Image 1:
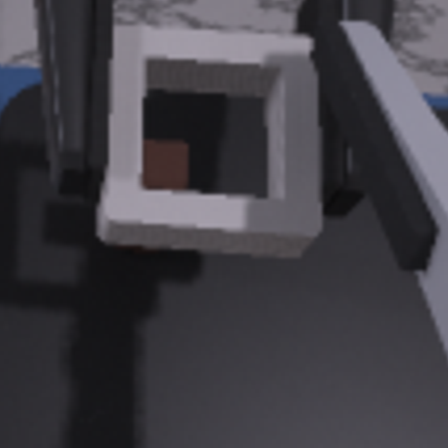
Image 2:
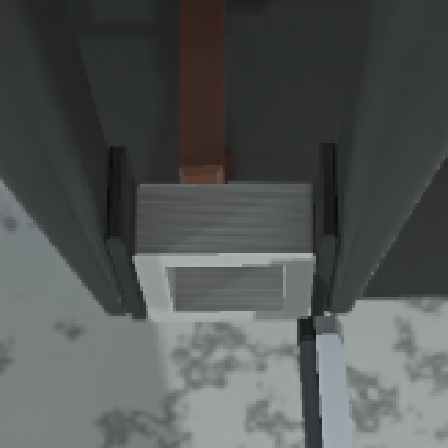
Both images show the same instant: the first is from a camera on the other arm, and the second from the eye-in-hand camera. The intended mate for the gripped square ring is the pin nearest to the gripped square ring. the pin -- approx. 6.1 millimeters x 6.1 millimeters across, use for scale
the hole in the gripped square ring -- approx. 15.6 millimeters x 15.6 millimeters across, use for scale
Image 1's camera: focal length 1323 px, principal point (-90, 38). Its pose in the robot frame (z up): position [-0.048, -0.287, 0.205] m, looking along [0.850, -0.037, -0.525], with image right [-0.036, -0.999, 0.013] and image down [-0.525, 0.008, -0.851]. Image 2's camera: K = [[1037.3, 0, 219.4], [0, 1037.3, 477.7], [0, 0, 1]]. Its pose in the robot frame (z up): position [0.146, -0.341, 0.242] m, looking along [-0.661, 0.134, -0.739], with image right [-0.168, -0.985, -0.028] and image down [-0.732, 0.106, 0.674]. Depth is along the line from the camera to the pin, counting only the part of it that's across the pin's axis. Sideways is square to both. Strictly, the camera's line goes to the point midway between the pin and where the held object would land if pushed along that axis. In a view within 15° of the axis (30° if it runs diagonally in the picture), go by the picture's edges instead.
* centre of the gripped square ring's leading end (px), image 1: (200, 154)
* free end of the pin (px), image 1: (163, 162)
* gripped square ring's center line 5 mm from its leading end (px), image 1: (206, 140)
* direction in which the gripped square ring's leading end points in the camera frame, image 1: [0.05, 0.40, 0.92]
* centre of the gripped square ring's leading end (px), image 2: (227, 223)
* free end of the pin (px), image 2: (201, 182)
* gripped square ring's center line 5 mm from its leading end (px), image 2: (227, 257)
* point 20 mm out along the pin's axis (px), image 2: (199, 318)
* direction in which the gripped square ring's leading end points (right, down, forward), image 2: [0.01, -0.98, 0.22]
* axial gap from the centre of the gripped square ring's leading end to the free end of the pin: 5.9 mm
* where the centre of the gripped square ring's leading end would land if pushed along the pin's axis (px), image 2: (227, 184)
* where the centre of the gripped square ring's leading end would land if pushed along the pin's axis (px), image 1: (192, 169)

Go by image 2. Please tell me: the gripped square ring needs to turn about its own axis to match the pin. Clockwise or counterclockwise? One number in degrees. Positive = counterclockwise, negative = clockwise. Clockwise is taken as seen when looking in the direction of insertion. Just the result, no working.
0

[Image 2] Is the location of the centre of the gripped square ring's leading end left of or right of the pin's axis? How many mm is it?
right, 3.6 mm

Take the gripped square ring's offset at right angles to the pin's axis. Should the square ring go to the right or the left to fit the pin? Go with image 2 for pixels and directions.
It should go to the left.

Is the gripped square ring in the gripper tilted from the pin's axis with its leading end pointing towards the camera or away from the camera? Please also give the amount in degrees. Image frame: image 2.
0°

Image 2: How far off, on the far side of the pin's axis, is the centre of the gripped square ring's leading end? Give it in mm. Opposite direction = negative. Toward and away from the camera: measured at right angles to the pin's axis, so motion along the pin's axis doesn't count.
0.5

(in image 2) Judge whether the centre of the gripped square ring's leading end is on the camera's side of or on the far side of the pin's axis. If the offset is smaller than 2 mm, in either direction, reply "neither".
neither

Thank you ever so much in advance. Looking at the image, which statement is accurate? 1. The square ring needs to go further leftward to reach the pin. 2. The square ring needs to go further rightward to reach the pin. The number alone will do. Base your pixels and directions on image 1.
1
